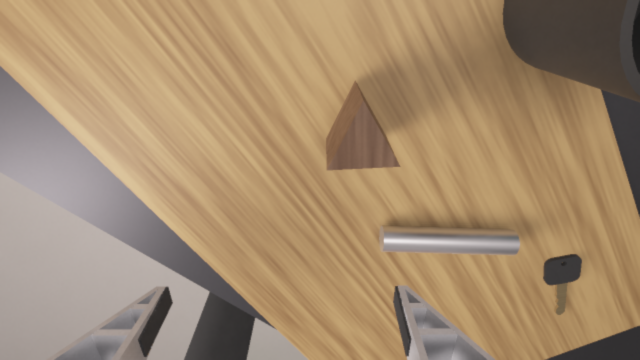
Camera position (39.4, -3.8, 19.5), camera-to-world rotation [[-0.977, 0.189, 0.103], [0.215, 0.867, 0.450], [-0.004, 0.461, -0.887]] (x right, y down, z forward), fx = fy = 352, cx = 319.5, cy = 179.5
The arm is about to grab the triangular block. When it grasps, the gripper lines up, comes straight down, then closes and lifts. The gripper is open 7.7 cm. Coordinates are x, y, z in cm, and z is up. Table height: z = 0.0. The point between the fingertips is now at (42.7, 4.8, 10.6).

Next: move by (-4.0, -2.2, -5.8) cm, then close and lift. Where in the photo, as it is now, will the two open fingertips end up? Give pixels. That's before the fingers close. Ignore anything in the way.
(282, 149) and (453, 148)

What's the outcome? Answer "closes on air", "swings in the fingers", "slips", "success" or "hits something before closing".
closes on air

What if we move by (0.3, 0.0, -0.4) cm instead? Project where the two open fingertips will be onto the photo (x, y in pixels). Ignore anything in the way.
(168, 286) and (383, 285)
